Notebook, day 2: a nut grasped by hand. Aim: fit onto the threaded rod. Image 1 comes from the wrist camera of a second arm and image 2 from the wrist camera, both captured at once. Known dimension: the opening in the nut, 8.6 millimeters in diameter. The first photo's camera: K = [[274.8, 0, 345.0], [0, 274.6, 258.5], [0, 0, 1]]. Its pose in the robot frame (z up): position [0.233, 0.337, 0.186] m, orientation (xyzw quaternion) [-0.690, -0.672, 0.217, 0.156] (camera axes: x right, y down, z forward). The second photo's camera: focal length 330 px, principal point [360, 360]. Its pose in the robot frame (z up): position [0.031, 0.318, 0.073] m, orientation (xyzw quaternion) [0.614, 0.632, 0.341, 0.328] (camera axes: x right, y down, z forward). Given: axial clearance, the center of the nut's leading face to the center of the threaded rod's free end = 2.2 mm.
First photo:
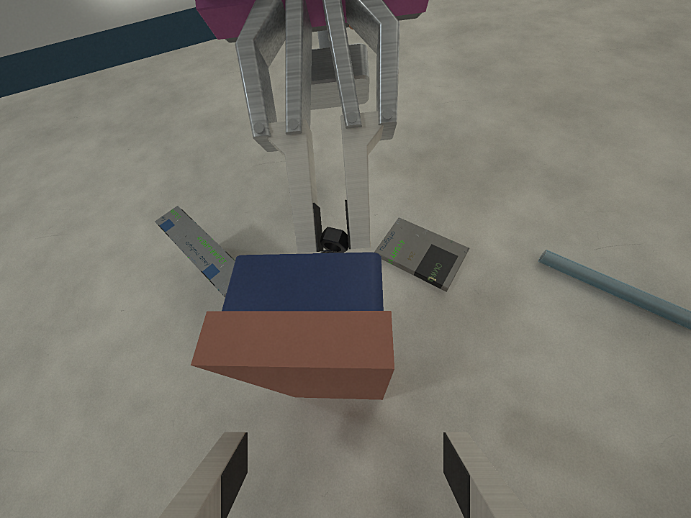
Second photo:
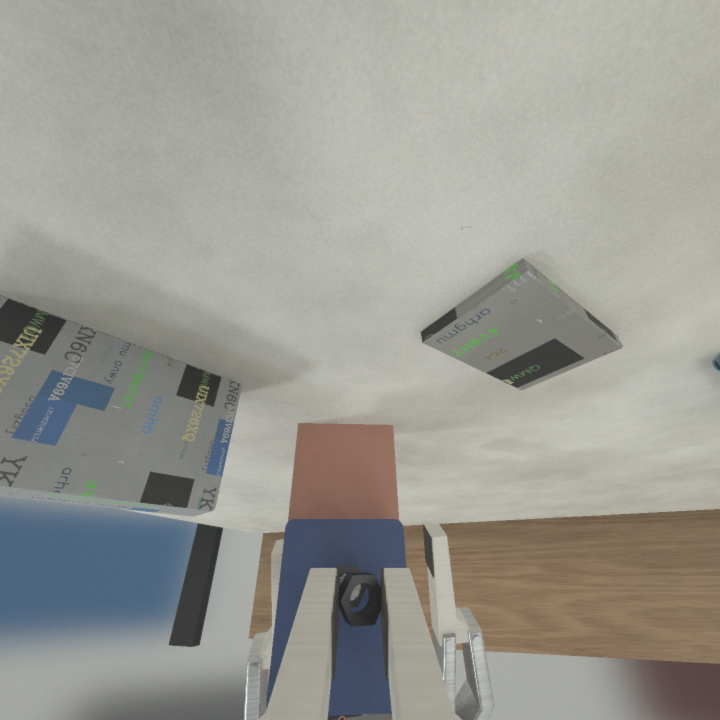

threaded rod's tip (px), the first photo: [328, 253]
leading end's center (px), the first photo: [332, 247]
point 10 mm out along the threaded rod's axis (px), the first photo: [329, 236]
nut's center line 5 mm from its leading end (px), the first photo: [335, 238]
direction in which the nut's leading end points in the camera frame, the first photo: [-0.30, 0.89, -0.35]
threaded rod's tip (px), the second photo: [349, 586]
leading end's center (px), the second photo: [356, 595]
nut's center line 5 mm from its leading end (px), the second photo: [361, 598]
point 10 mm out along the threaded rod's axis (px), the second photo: [350, 587]
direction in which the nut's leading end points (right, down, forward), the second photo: [-0.35, 0.41, 0.84]
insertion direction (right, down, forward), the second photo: [-0.06, 0.55, 0.83]
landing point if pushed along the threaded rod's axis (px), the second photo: [355, 595]
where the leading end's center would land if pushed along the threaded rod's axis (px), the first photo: [332, 251]
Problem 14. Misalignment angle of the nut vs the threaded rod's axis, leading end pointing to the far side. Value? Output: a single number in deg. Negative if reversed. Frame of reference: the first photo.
10
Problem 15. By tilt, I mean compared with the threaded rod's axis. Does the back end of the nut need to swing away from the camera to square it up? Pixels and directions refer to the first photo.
Yes
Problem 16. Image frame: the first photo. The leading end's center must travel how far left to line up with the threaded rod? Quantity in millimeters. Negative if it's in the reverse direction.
1.8
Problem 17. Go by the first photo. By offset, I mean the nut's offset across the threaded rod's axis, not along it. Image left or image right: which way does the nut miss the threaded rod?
Image right
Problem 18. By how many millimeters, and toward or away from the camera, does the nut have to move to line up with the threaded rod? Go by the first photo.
2.7 mm away from the camera.
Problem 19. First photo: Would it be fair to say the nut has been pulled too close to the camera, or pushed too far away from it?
pulled
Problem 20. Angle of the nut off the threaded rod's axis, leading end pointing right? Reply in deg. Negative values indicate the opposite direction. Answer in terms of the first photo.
-15
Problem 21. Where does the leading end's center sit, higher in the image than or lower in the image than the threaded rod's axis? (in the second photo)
lower
